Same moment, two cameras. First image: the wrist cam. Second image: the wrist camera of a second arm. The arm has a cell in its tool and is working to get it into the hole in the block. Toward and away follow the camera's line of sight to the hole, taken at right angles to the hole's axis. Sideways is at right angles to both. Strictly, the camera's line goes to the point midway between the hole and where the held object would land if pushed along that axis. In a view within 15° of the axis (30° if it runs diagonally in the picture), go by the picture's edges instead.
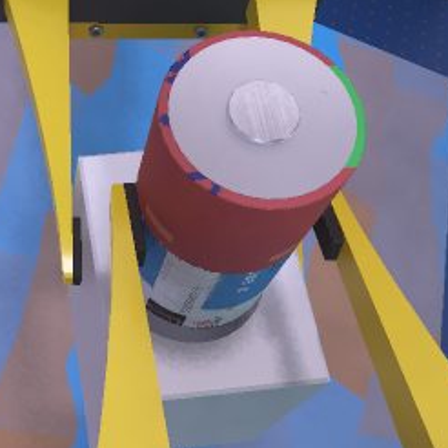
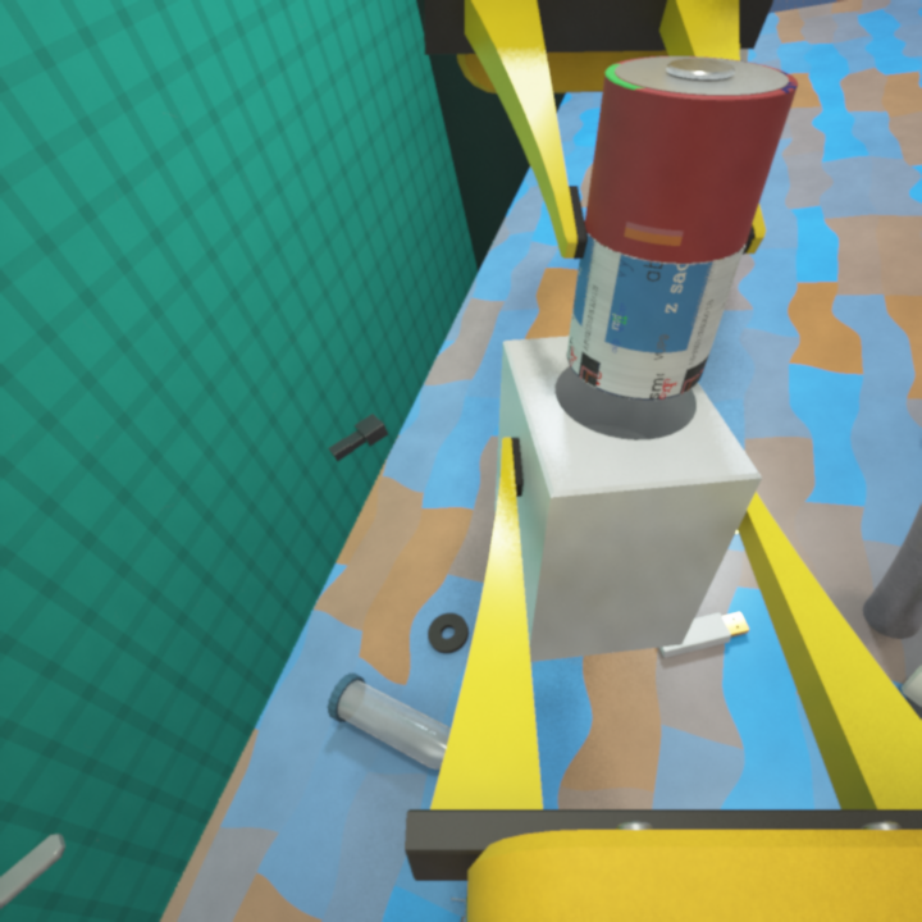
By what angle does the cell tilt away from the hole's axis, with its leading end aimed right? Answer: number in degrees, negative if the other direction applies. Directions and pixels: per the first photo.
0
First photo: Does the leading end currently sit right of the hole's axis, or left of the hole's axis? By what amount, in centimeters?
0.0 cm
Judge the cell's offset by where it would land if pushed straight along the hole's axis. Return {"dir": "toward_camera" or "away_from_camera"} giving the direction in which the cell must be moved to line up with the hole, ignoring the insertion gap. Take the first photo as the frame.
{"dir": "away_from_camera"}
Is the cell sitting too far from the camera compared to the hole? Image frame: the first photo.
No
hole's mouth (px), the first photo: (187, 268)
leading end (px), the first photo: (192, 257)
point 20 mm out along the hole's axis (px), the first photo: (204, 234)
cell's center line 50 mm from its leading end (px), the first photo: (245, 148)
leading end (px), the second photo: (633, 360)
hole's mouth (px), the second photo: (624, 394)
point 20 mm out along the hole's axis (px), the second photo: (640, 326)
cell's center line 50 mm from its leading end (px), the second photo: (683, 140)
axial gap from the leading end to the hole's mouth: 1.0 cm
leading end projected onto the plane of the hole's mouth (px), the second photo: (626, 391)
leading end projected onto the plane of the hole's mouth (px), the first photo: (185, 272)
